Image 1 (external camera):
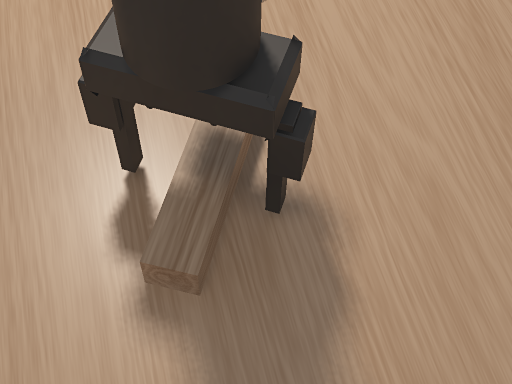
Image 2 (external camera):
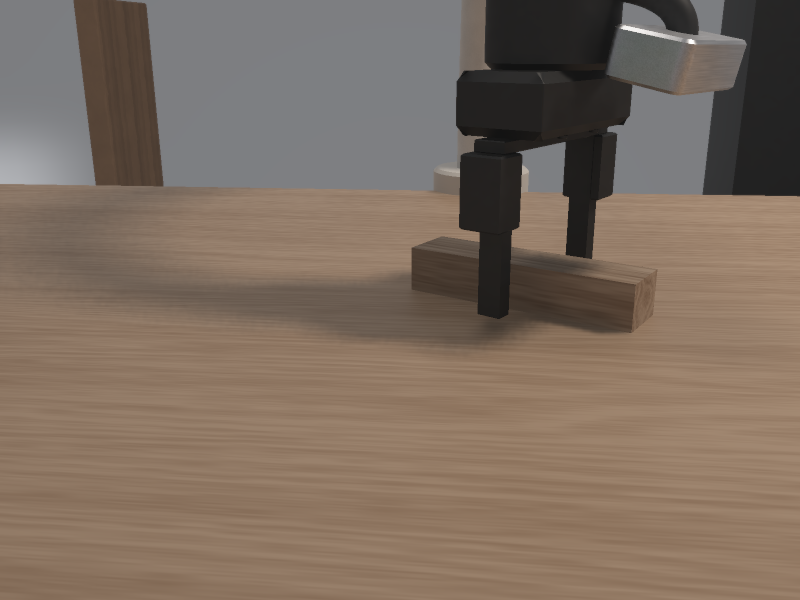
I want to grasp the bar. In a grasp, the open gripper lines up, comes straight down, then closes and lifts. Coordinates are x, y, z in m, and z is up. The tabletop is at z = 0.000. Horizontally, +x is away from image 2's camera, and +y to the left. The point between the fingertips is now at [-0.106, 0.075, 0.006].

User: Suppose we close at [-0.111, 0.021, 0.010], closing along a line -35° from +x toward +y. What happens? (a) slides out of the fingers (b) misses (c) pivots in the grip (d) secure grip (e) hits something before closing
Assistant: e
